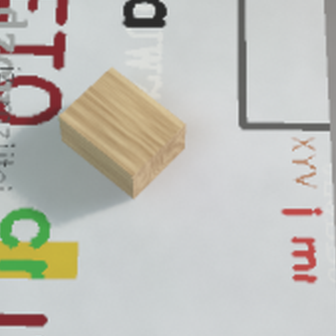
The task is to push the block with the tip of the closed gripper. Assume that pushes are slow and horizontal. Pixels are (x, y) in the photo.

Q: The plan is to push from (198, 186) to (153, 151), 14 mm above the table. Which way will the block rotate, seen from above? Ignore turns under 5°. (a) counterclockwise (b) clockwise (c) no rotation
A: c
